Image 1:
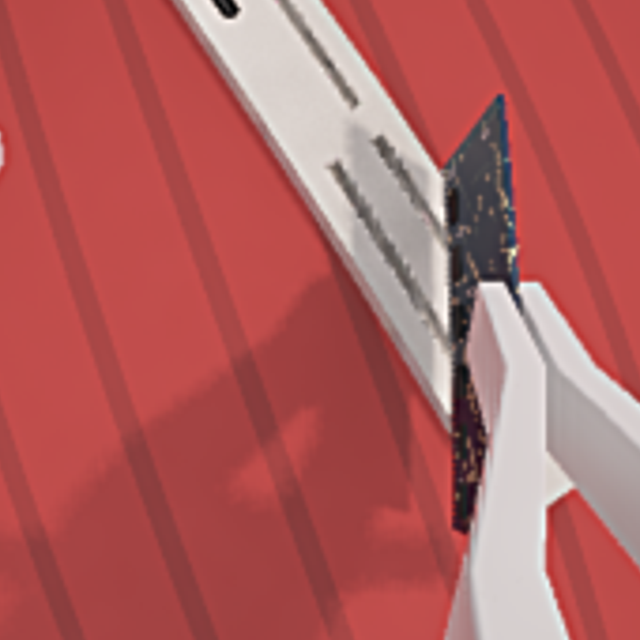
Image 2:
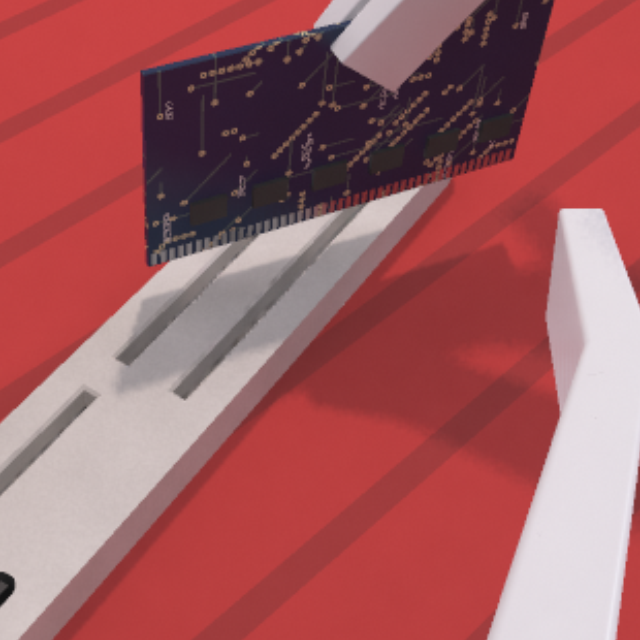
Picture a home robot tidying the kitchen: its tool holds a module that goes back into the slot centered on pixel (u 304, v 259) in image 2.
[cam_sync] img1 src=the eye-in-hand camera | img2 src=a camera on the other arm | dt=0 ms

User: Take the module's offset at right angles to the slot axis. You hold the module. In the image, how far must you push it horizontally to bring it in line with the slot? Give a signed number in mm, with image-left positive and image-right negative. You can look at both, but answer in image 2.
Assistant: +6.3 mm
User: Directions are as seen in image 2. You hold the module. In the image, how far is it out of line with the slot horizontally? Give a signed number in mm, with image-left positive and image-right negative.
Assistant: -6.3 mm
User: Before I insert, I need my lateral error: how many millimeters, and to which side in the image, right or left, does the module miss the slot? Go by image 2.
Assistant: 6.3 mm, right
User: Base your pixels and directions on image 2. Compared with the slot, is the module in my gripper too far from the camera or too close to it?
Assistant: It's too far from the camera.
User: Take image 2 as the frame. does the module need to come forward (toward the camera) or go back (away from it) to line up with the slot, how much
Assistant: forward, 8.9 mm
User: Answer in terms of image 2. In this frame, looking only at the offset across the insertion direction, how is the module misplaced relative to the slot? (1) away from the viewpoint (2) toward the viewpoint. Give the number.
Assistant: 1
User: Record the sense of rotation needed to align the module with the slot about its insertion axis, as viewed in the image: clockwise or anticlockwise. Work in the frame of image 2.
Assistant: anticlockwise
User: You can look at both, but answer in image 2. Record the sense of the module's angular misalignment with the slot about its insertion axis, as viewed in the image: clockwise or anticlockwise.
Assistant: clockwise
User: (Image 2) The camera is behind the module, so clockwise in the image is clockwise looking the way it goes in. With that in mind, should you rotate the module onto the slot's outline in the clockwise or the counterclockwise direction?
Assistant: Rotate it in the counterclockwise direction.
